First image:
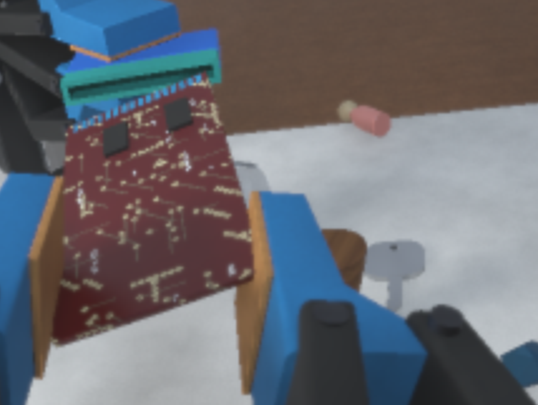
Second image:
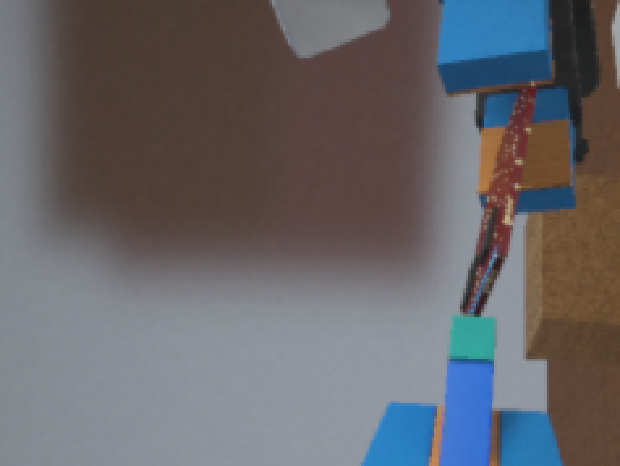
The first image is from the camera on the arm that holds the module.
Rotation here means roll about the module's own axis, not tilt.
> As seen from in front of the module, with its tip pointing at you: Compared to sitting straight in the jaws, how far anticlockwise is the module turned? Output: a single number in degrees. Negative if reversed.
-26
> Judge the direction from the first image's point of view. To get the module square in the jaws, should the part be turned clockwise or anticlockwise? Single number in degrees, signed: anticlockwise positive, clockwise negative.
-26
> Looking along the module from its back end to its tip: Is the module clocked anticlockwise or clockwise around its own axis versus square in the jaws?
anticlockwise
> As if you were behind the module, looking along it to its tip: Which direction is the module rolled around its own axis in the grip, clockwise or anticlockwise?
anticlockwise
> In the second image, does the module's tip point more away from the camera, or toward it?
toward
